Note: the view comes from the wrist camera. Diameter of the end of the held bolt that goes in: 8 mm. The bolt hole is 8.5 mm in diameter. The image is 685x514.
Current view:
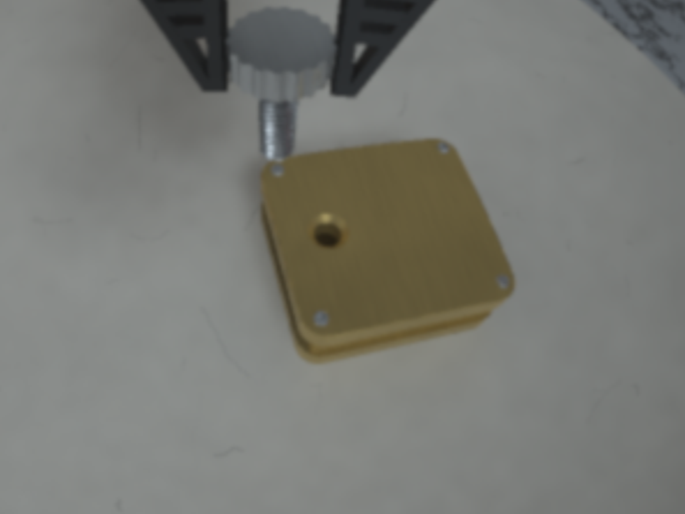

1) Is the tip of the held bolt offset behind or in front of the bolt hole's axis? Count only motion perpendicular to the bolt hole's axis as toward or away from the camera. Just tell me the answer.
in front
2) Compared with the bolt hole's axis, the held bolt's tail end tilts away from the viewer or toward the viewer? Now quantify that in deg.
toward, 2°
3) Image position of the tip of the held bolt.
(276, 147)
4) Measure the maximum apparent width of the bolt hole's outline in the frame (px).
29 px
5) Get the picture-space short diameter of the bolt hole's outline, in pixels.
24 px
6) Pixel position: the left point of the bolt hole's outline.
(313, 229)
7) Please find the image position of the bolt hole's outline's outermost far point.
(329, 219)
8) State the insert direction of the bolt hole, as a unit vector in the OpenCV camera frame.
[-0.03, 0.29, 0.96]
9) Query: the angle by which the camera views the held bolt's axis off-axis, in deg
38°
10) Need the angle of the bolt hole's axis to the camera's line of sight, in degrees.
32°
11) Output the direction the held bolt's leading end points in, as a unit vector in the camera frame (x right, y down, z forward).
[-0.03, 0.26, 0.97]
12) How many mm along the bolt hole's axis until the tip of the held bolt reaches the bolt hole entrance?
39.2 mm
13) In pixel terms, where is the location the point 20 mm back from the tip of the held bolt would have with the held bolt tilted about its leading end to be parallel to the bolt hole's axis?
(279, 83)
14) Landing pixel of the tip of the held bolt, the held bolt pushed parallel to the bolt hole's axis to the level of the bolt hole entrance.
(273, 235)
